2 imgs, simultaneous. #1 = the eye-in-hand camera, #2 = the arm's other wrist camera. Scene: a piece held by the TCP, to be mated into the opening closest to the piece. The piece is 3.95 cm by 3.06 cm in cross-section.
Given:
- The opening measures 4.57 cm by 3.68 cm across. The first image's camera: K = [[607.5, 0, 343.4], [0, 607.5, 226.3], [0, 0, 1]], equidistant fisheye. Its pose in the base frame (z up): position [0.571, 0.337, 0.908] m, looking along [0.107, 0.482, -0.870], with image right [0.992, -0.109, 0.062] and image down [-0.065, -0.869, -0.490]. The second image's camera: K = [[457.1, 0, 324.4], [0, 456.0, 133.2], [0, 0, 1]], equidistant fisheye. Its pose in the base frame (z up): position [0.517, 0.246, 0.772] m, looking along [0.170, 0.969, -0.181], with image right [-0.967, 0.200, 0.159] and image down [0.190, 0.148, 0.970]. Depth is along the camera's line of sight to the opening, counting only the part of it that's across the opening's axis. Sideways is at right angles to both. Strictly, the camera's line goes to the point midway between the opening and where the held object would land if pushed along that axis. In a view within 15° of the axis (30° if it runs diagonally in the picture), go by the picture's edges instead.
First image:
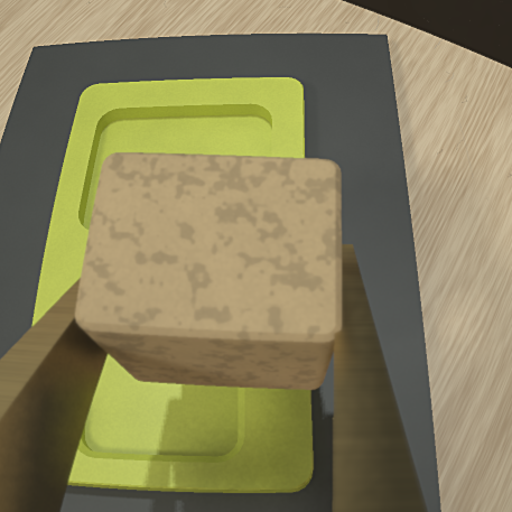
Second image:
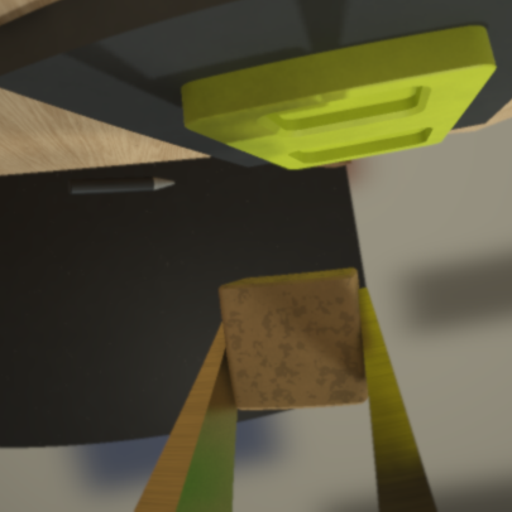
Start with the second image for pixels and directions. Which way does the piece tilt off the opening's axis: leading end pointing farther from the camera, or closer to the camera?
Farther
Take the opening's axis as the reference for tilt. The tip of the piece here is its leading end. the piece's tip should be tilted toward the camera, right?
yes
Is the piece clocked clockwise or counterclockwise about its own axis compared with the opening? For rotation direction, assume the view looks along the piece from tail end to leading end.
Clockwise
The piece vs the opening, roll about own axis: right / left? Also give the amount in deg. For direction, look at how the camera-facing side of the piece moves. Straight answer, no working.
2° right
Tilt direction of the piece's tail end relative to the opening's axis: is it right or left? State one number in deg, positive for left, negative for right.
2
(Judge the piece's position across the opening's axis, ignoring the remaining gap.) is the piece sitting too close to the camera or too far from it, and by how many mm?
too far from the camera, 8.2 mm
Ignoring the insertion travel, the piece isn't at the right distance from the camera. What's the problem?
It's too far from the camera.
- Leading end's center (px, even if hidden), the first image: (229, 315)
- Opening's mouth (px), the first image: (157, 389)
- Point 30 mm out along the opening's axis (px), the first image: (129, 358)
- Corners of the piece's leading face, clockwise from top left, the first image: (149, 249), (320, 256), (319, 386), (135, 377)
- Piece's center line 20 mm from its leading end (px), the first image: (221, 281)
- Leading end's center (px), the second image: (291, 277)
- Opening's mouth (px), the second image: (347, 115)
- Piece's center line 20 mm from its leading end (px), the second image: (299, 338)
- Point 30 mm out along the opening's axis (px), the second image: (364, 213)
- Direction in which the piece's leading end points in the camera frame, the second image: [-0.12, -0.97, 0.23]
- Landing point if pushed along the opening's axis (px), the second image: (269, 133)
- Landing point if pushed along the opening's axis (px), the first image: (248, 374)
